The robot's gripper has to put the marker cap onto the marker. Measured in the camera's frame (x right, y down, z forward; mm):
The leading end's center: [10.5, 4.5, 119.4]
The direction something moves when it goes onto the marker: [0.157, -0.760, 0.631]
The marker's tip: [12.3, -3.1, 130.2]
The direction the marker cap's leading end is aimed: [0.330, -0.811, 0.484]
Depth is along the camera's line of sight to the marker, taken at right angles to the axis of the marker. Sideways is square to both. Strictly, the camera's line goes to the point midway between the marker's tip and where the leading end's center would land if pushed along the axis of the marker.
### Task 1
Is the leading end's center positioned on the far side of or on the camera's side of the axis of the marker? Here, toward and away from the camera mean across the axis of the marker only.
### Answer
Camera's side
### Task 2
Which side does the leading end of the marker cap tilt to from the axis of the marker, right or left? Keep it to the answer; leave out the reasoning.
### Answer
Right
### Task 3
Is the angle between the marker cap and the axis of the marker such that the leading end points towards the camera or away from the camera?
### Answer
Towards
